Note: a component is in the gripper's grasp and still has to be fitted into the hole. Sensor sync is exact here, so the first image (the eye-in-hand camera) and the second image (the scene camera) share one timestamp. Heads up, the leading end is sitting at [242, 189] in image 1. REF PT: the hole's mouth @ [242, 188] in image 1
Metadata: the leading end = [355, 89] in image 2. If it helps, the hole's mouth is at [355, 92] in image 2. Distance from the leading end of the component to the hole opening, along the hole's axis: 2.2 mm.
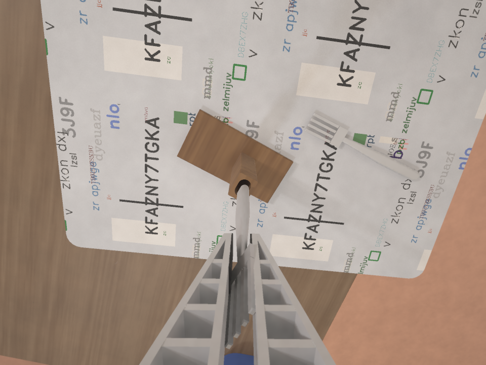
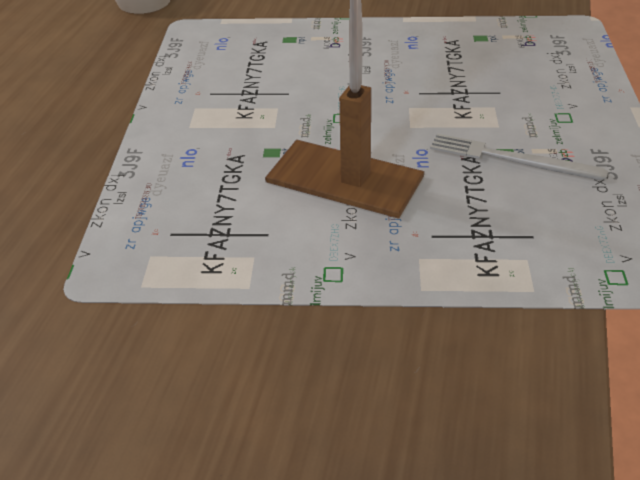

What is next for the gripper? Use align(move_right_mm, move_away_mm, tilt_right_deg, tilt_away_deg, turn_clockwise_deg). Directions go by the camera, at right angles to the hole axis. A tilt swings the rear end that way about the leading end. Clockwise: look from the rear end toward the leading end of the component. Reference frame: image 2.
align(-0.2, 0.3, 0, 0, 0)
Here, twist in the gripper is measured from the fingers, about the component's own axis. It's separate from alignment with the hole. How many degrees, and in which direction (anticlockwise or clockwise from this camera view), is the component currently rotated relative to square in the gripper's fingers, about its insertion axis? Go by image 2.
28°, clockwise
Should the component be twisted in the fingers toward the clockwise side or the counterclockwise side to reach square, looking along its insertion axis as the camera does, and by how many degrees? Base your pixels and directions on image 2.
the counterclockwise side, 28 degrees
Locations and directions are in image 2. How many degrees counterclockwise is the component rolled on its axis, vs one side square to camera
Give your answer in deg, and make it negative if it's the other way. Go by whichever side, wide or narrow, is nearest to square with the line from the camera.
-23
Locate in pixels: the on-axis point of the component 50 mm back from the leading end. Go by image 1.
[242, 219]
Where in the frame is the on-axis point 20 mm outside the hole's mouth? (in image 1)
[242, 198]
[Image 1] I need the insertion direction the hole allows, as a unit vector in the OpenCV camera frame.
[-0.01, -0.34, 0.94]
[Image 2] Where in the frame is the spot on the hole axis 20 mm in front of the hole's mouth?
[355, 65]
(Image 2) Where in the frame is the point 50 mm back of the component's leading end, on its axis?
[355, 18]
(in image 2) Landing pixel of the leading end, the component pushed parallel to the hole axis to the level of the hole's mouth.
[355, 92]
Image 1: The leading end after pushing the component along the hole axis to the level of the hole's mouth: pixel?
[243, 188]
